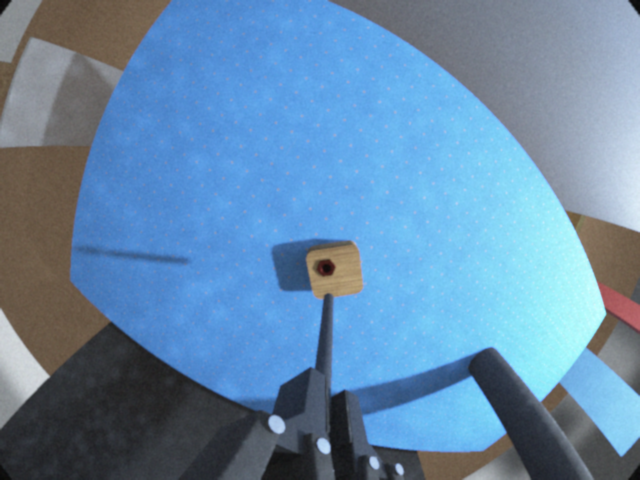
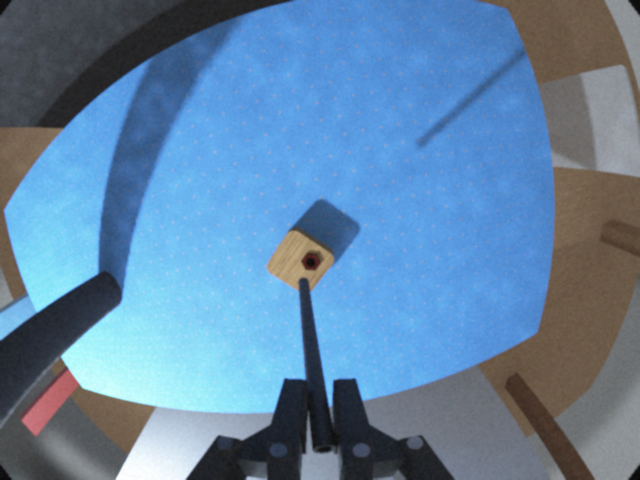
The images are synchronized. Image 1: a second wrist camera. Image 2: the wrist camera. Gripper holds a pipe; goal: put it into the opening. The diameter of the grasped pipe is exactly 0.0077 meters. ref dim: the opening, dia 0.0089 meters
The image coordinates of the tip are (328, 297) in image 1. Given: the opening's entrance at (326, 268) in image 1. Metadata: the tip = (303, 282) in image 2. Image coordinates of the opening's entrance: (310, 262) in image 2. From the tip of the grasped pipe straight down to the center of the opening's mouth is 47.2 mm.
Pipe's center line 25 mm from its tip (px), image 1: (327, 313)
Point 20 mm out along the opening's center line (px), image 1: (326, 277)
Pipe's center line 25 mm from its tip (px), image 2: (305, 299)
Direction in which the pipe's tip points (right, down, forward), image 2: [-0.11, -0.28, 0.95]
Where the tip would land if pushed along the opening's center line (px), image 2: (306, 259)
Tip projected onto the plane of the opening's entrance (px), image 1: (326, 273)
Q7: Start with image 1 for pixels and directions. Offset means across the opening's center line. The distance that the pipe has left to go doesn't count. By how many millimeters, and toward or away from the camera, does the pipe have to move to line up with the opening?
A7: 4.7 mm toward the camera.
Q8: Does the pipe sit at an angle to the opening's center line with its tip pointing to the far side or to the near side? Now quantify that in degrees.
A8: 5.1 degrees to the far side
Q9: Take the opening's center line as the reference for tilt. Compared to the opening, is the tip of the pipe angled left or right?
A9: Right.
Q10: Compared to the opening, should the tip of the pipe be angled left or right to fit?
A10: Left.
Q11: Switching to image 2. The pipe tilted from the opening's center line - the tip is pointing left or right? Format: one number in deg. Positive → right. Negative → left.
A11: -6.1
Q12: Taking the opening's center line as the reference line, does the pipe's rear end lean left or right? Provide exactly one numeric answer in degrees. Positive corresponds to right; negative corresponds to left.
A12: 6.1
